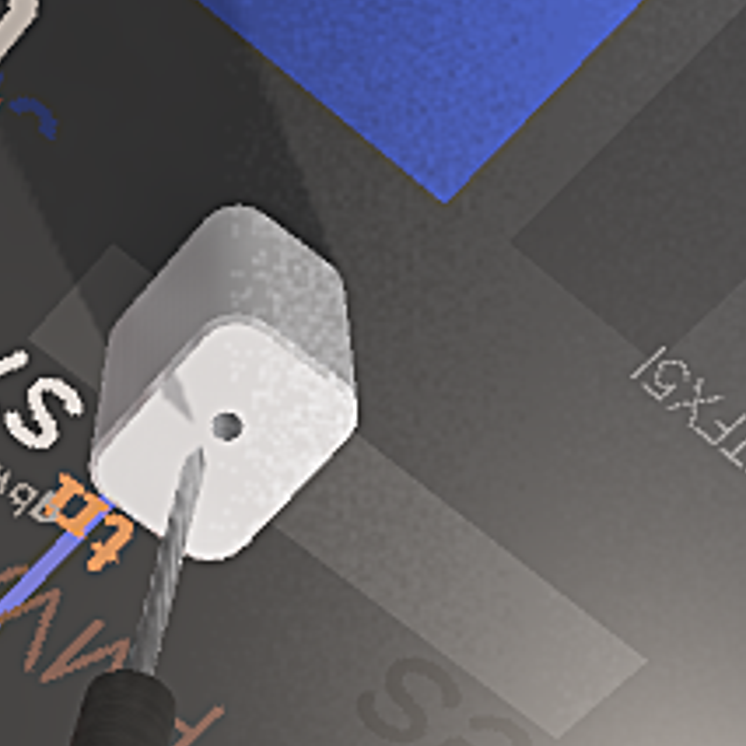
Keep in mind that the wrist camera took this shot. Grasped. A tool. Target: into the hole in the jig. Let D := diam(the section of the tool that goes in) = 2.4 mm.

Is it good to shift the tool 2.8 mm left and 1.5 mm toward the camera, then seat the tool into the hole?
No. That move goes the wrong way. Swing the tool's rear end 7 degrees right and 6 degrees toward the camera, pivoting on its tip. Shift the tool 2.8 mm right and 1.5 mm toward the camera. Then guide it straight in.
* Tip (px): (199, 445)
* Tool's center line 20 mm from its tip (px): (169, 559)
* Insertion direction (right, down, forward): [0.06, -0.43, 0.90]
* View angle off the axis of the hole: 27 degrees
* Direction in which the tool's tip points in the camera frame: [0.19, -0.51, 0.84]
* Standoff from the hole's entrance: 1.8 mm
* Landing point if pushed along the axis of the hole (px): (200, 438)
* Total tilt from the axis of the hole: 9 degrees
